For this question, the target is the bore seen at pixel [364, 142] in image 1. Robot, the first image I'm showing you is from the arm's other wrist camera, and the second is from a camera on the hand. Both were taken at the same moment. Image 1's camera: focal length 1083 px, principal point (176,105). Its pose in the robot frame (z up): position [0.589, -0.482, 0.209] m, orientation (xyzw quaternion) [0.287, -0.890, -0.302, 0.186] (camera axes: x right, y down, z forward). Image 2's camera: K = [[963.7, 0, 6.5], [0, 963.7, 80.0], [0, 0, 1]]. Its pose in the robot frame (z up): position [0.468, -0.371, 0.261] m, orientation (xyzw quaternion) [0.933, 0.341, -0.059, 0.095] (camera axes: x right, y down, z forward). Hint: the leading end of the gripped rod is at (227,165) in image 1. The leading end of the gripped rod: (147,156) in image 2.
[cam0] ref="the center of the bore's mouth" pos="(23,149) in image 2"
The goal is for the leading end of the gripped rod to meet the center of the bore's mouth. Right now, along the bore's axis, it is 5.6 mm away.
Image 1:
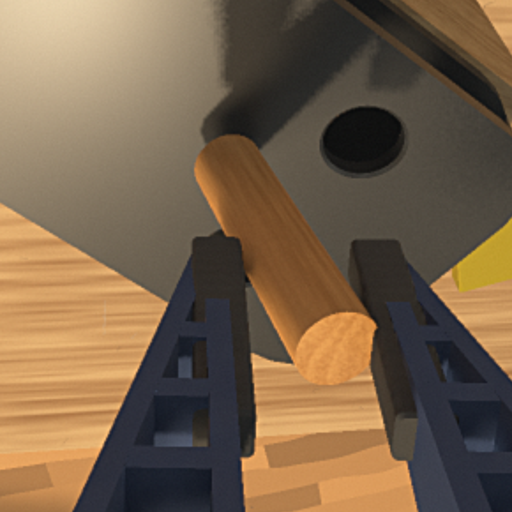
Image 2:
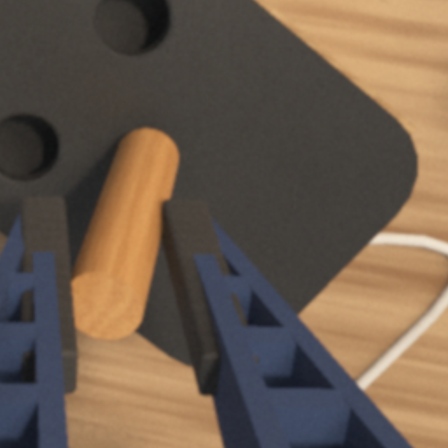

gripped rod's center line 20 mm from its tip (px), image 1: (266,229)
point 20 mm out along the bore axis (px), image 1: (381,217)
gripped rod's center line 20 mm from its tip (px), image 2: (132,208)
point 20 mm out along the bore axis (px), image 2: (24,189)
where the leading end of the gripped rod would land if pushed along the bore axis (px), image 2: (144,146)
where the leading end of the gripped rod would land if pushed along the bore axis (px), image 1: (226,145)
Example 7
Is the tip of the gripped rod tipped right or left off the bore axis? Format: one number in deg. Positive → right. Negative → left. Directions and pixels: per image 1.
-16
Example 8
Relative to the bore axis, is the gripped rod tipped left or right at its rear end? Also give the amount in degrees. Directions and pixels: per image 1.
16° right
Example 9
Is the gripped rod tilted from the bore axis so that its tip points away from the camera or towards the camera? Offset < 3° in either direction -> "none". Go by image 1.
away
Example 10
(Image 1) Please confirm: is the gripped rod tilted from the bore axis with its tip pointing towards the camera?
no
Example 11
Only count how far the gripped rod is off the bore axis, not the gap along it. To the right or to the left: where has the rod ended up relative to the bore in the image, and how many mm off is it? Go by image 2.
To the right, 22.7 mm
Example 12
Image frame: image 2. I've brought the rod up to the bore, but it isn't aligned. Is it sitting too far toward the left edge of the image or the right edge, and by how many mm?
The right edge, 22.7 mm
